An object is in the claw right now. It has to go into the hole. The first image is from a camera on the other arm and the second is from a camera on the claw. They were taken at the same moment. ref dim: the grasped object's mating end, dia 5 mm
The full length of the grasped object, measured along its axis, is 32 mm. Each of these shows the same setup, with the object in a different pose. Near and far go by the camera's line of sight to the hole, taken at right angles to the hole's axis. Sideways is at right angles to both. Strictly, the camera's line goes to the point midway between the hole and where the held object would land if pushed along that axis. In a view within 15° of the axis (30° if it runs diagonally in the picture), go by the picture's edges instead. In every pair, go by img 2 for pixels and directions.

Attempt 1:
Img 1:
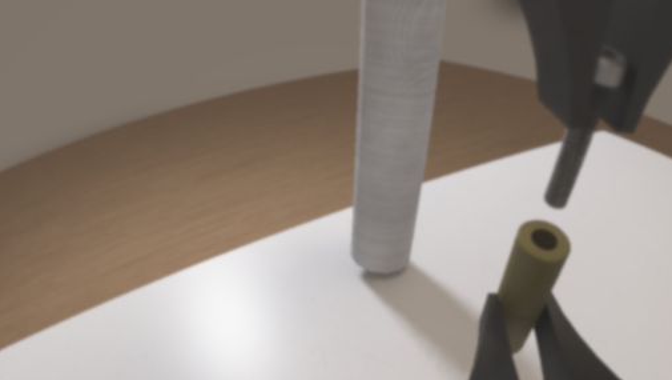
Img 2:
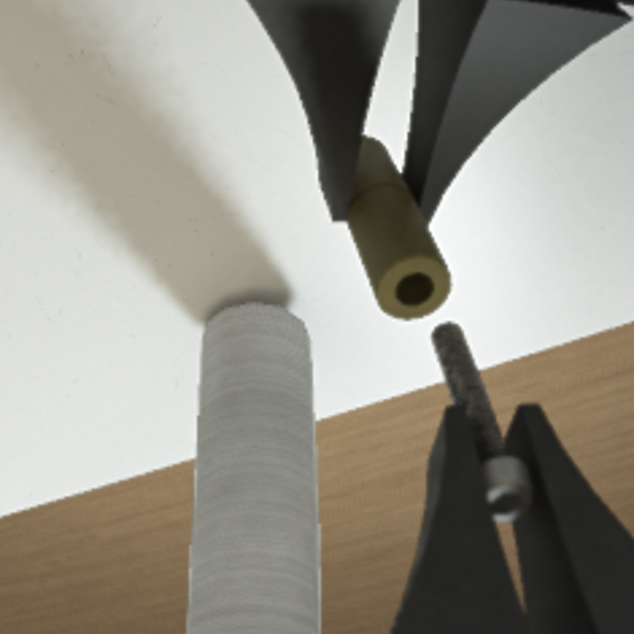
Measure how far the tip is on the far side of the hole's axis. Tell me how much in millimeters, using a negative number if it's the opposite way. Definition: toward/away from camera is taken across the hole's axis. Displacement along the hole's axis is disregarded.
-0.1
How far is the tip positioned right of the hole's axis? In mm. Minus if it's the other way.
+1.7
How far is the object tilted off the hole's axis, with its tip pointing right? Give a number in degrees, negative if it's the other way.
+1
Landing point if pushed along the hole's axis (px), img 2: [424, 284]

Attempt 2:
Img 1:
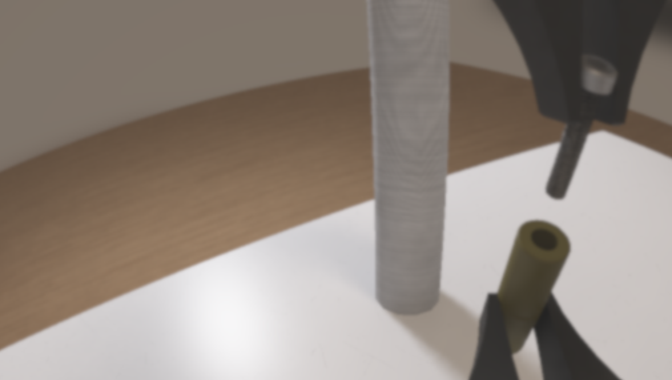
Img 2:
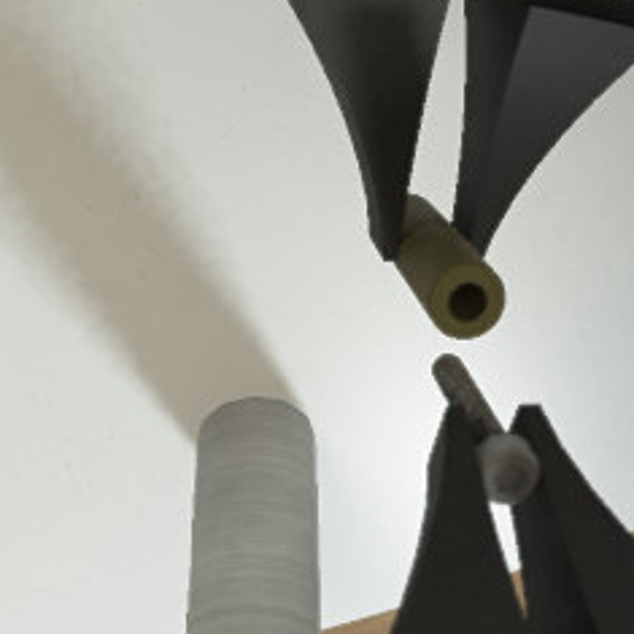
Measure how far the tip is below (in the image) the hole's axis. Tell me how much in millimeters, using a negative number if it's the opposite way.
+8.2
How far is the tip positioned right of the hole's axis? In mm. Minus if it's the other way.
-3.4
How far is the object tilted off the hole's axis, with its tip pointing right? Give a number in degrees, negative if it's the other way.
+1
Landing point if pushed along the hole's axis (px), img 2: [436, 351]

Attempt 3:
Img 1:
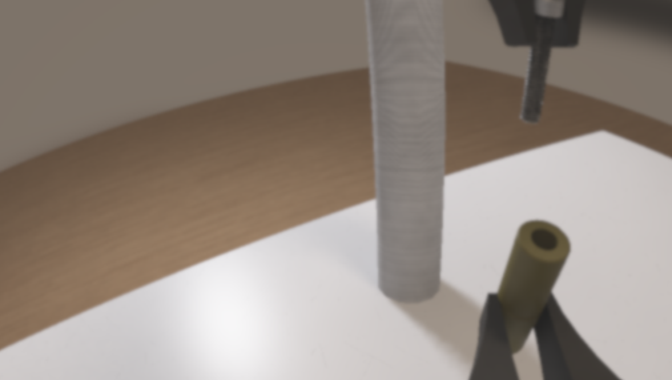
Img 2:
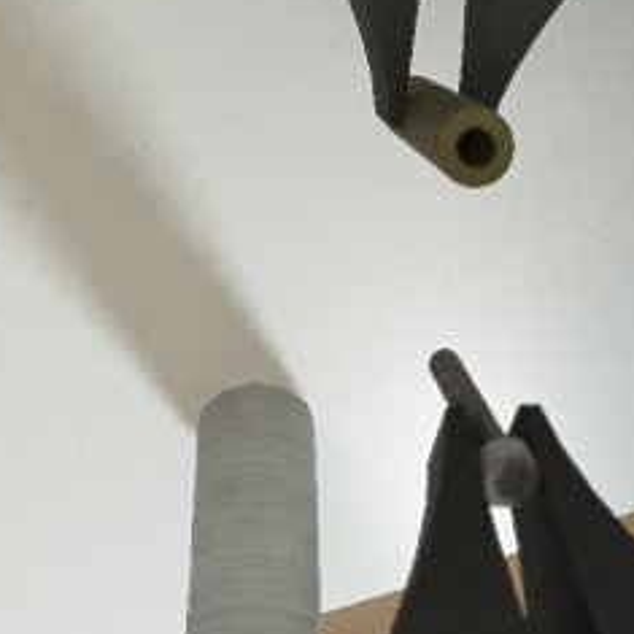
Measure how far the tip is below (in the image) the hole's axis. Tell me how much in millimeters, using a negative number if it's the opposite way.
+29.7
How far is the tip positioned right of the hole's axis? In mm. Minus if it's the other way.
-3.3
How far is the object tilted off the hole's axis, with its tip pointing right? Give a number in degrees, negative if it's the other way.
-1
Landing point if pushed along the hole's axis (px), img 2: [426, 335]

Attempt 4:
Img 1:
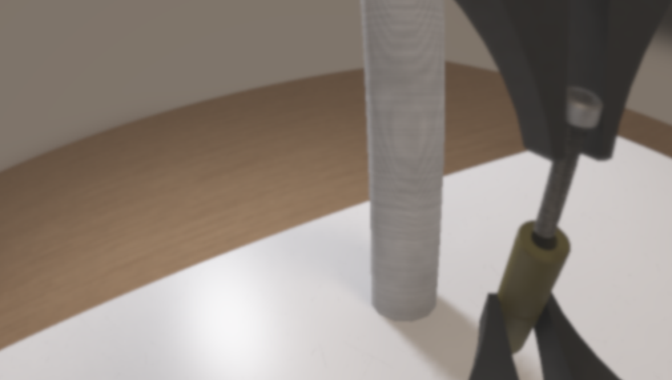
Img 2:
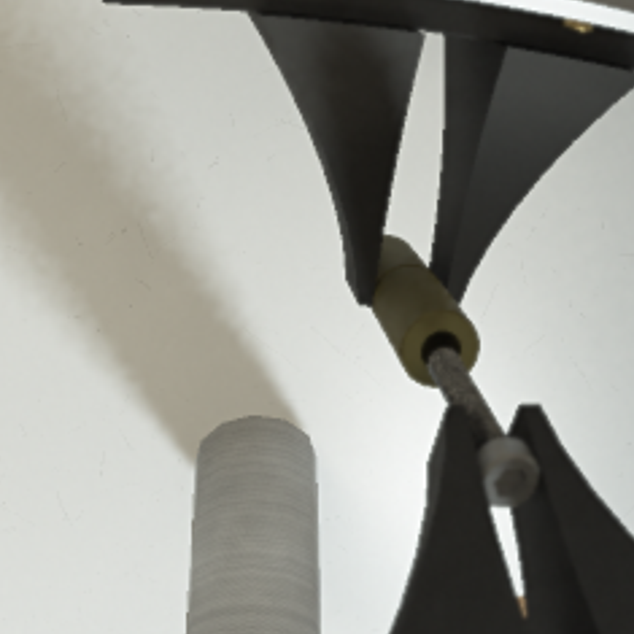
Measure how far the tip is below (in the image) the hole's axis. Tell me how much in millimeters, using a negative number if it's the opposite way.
+1.2
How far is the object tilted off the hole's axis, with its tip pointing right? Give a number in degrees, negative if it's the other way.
-1
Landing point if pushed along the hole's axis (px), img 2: [440, 358]
